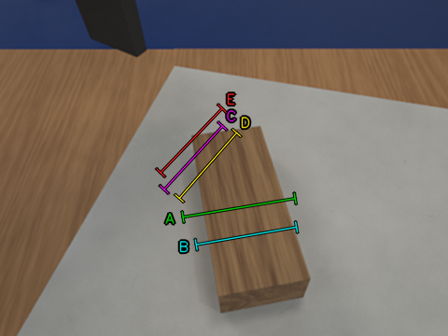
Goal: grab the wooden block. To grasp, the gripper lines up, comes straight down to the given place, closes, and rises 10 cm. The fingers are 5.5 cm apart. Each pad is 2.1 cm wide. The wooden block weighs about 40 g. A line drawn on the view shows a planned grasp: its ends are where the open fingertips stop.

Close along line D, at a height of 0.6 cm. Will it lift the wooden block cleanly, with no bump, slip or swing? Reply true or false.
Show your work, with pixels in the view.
Open fingertips: (179, 198) and (236, 132)
Way in: clear.
The fingers overlap it by 1.4 cm from their tips.
They meet a corner or a slope.
That's too steep for friction to hold.
Answer: false
